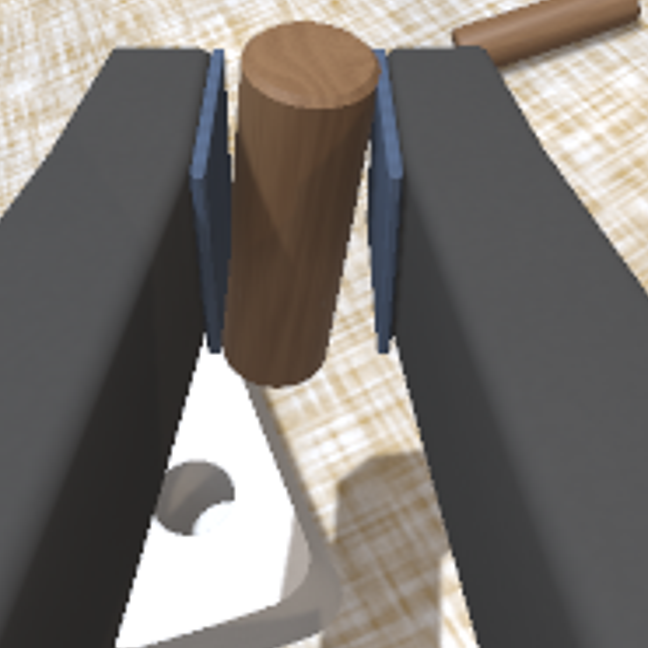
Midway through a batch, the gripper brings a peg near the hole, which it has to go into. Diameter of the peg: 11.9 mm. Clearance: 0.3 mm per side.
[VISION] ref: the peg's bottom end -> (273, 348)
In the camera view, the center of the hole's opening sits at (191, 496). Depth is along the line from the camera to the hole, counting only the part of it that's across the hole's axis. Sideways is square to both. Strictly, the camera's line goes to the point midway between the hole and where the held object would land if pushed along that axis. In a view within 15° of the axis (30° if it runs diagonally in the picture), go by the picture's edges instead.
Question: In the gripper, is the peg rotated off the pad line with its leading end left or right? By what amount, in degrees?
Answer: 6° left
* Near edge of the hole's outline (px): (212, 527)
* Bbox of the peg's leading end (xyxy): [227, 313, 320, 386]
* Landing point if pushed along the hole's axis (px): (337, 462)
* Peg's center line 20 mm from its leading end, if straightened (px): (220, 247)
